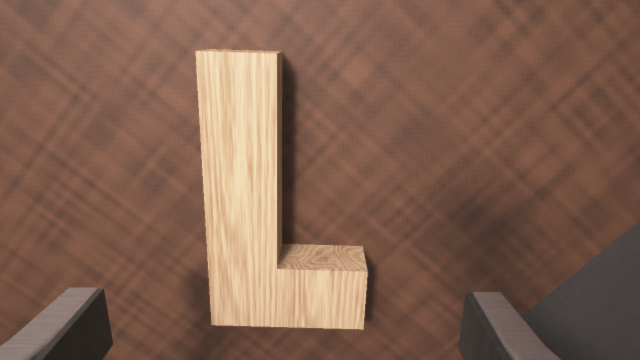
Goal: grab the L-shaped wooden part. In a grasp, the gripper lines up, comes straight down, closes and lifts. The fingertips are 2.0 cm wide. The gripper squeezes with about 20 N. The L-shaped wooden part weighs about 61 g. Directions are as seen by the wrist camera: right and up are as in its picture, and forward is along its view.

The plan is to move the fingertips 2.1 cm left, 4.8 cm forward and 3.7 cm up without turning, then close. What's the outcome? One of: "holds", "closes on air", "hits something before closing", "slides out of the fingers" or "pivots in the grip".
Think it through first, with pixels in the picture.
Open fingertips: (115, 192) and (373, 195)
Their height above the table: 1.2 cm
Way in: clear.
The fingers overlap it by 1.1 cm from their tips.
Width at the pads: 2.8 cm
Once gripped, the pads press on it head-on.
Weight: about 61 g
Center of mass: (265, 217), 1.3 cm horizontally from the middle of where it's gripped
The pads can hold that.
Answer: holds

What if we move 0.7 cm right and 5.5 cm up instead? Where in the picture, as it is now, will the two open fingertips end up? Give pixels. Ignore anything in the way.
(131, 139) and (483, 143)
